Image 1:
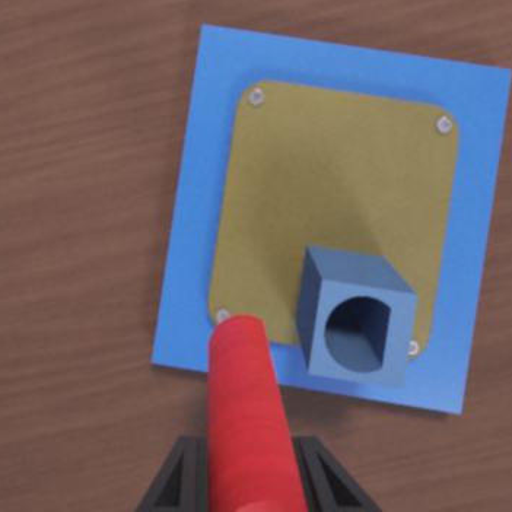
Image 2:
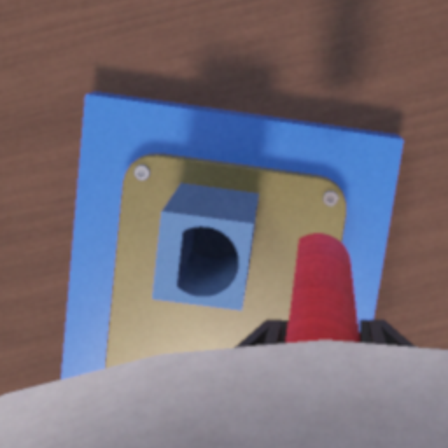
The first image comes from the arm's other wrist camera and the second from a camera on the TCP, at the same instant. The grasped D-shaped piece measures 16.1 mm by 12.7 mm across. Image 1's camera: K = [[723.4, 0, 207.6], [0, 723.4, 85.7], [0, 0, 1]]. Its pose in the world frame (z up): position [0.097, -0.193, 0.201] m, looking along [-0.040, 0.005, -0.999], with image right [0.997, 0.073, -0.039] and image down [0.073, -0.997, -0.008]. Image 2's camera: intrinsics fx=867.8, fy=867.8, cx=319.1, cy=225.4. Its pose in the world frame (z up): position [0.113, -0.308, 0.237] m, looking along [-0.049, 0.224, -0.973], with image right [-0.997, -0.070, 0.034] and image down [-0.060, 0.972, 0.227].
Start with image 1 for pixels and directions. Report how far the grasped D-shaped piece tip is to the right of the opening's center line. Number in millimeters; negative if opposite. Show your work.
Tip at [242, 349], opening at [362, 334]
Gap along the axis ≈ 8.3 mm
Pushed straight in, it lands at [242, 337]
Its miss has a component of 116.8 px left
Scale that way ≈ 4.18 px/mm
Offset = 116.8 / 4.18 = 27.9 mm
=> -27.9
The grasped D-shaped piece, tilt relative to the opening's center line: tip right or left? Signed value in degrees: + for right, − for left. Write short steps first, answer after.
Tip at [242, 349]
50 mm back along its center line: [257, 463]
If it were straight, that would be at [245, 461]
The difference has a component of 11.2 px right
At about 6.25 px/mm, that's 11.2 / 6.25 = 1.8 mm
Its back end leans asin(1.8 / 50) = 2° that way, so its tip points left
=> -2
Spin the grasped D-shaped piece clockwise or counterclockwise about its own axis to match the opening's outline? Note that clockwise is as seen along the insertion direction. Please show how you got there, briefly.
Across its tip, its midline runs from [215, 349] to [270, 349]
Matched to the opening, that would run from [215, 345] to [270, 353]
So it's rolled about 9° counterclockwise
=> clockwise
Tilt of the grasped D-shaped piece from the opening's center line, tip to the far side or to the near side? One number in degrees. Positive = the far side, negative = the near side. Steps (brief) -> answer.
If it were straight, the grasped D-shaped piece would be seen about 20° from end-on
It's seen about 20° from end-on
Its back end leans 20 - 20 = 0°
=> 0
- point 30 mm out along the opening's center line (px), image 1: [389, 385]
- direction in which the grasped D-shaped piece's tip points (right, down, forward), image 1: [0.00, 0.00, 1.00]
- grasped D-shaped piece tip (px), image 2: [317, 265]
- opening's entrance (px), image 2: [202, 261]
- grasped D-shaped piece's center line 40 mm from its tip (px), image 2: [316, 319]
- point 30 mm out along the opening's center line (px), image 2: [188, 298]
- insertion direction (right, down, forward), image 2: [-0.03, -0.23, 0.97]
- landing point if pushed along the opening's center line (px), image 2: [316, 256]
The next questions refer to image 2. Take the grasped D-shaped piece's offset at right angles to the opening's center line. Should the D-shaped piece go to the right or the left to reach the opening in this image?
The left
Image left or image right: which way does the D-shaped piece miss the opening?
Image right
